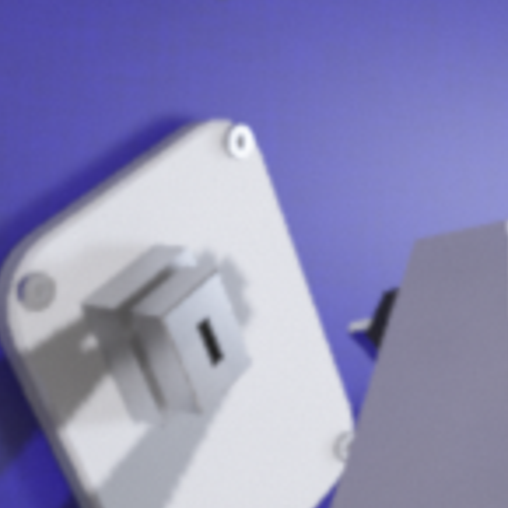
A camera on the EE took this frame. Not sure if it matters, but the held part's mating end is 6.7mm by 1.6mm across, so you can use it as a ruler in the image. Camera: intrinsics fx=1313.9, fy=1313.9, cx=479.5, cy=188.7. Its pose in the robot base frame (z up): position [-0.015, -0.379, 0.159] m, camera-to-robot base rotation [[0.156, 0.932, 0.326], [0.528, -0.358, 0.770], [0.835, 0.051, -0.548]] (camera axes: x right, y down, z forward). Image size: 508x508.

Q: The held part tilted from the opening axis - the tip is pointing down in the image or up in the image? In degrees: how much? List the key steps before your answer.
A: Tip at [362, 343]
10 mm back along its center line: [418, 331]
If it were straight, that would be at [421, 351]
The difference has a component of 19.2 px up in the image
At about 7.56 px/mm, that's 19.2 / 7.56 = 2.5 mm
Its rear end leans asin(2.5 / 10) = 14° that way, so its tip points down in the image
Answer: down, 14 degrees
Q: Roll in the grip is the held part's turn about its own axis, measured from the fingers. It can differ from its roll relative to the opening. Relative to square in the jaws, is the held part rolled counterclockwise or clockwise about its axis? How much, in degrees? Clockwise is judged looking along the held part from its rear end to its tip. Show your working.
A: Across its tip, its midline runs from [348, 327] to [376, 358]
Square in the fingers, that would run from [350, 323] to [373, 362]
So it's rolled about 14° counterclockwise
Answer: counterclockwise, 14 degrees
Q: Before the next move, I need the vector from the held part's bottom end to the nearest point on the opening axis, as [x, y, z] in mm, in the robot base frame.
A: [2.8, -1.3, 0.0]
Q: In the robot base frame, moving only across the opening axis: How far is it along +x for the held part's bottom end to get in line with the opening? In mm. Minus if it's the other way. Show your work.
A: Move down in the image ≈ 3.1 mm, along [0.84, -0.53, 0.00]
Move farther from the camera ≈ 0.4 mm, along [0.53, 0.84, 0.00]
x: 3.1 × 0.84 + 0.4 × 0.53 = 2.8 mm
Answer: 2.8
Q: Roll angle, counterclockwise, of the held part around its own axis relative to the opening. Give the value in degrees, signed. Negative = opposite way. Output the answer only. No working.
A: 15
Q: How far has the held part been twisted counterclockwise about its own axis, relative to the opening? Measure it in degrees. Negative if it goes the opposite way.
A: 15
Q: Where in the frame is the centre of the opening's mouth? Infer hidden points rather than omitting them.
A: [210, 341]
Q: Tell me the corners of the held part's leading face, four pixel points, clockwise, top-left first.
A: [350, 323], [377, 354], [374, 363], [345, 331]
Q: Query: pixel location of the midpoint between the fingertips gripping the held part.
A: [482, 299]
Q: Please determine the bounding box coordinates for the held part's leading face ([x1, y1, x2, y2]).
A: [345, 323, 377, 363]
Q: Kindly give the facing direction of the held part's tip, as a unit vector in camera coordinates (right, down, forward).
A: [-0.80, 0.22, 0.57]
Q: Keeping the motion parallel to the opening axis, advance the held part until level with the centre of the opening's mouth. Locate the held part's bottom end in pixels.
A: [212, 321]
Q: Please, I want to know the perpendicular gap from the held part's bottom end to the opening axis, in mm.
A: 3.1 mm
